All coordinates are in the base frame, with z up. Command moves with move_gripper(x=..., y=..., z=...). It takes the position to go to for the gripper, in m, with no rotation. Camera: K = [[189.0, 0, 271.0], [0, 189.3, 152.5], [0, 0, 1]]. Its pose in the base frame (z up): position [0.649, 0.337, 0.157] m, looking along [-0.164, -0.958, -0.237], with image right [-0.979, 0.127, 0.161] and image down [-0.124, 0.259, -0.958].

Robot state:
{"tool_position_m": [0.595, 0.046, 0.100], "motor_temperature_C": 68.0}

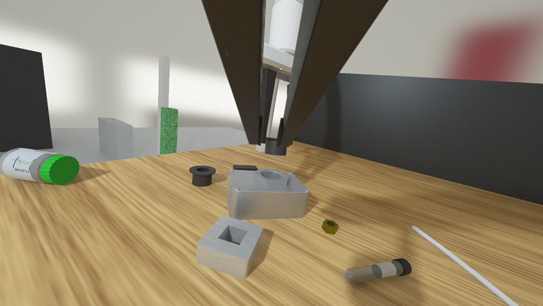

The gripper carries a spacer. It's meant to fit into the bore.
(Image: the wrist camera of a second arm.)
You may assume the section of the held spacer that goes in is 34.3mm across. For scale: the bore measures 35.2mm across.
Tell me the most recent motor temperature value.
68.0 C
